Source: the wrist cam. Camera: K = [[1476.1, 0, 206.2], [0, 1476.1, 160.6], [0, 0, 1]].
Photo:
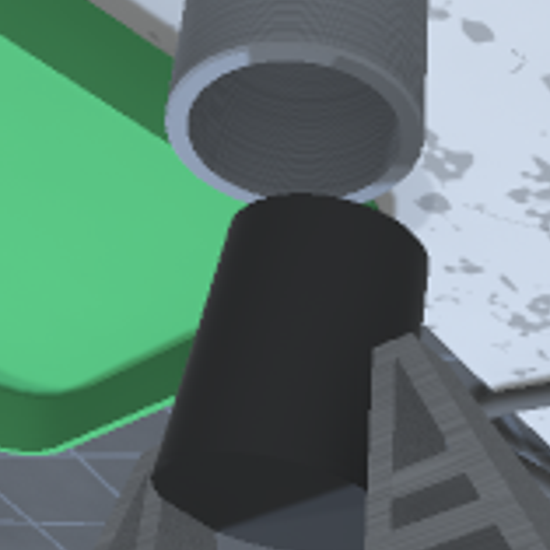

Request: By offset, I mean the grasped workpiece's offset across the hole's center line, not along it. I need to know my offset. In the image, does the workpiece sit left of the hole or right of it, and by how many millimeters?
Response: Right of it, 4.3 mm

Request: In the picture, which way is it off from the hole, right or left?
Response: right

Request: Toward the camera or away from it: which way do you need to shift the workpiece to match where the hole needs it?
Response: Toward

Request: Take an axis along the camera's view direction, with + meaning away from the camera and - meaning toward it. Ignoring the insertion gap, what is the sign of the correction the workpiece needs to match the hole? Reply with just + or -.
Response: -

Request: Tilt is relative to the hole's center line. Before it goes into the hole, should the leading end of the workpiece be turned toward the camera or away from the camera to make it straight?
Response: away

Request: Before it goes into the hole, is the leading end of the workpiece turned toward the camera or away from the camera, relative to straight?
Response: toward

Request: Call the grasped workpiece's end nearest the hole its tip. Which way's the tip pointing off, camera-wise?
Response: Toward the camera.

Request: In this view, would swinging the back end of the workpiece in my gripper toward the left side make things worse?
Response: Yes

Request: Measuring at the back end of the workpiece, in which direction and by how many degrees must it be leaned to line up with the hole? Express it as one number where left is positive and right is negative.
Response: -6°
